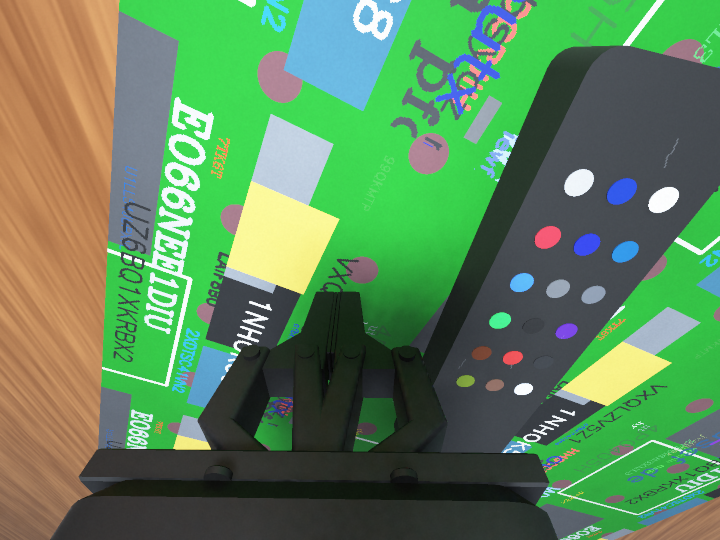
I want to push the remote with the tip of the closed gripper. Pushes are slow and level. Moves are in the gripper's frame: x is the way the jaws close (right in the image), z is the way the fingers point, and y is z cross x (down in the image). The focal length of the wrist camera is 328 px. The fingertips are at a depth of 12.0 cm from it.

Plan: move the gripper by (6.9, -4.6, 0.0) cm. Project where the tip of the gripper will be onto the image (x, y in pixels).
(572, 181)

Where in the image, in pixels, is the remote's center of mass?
(508, 331)

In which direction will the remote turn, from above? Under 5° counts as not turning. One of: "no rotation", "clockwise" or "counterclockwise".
clockwise
